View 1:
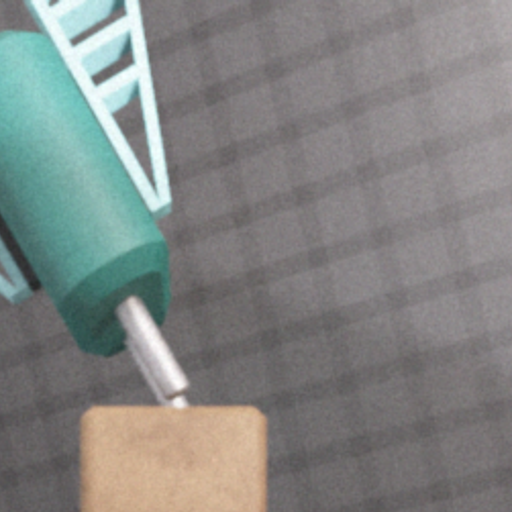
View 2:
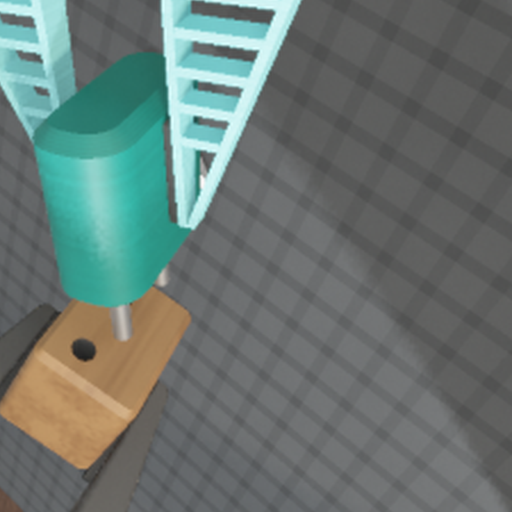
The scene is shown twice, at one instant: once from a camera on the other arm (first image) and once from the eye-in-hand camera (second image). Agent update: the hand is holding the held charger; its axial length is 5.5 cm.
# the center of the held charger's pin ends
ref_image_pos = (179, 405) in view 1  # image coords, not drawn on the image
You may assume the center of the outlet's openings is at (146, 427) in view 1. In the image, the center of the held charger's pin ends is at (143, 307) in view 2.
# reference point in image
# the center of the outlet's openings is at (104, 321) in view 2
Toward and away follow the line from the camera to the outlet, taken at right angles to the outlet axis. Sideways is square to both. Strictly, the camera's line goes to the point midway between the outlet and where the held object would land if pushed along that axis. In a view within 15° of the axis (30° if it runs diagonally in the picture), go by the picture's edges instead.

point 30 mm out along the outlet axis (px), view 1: (145, 238)
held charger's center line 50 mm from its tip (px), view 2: (122, 114)
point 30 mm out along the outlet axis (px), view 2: (159, 243)
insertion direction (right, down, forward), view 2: [-0.49, 0.62, 0.61]
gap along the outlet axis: 4.9 mm
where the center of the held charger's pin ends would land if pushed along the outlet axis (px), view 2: (134, 318)
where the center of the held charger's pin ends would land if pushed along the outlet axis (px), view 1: (179, 434)
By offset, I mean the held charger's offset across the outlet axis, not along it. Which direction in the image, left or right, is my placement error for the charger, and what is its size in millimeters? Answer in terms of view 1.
Right, 5.4 mm
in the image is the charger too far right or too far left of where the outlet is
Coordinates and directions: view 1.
too far right
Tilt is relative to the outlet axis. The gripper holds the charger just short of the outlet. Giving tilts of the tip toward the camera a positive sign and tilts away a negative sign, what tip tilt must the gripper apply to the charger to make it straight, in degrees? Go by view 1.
+2.2°
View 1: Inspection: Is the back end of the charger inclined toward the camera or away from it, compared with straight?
The back end is inclined 2.2° toward the camera.
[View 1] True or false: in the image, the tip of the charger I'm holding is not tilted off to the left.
True
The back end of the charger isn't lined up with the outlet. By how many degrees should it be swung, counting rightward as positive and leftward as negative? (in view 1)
+30.4°
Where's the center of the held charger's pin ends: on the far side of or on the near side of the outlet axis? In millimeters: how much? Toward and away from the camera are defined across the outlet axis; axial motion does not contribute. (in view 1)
far side, 5.9 mm
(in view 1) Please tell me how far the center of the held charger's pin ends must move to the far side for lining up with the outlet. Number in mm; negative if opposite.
-5.9
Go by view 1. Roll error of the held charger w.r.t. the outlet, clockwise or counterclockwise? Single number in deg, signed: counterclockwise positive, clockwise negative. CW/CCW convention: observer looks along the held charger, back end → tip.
-1.5
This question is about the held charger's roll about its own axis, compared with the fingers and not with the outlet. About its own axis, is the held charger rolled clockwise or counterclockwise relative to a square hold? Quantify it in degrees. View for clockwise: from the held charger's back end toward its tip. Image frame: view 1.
0.0°
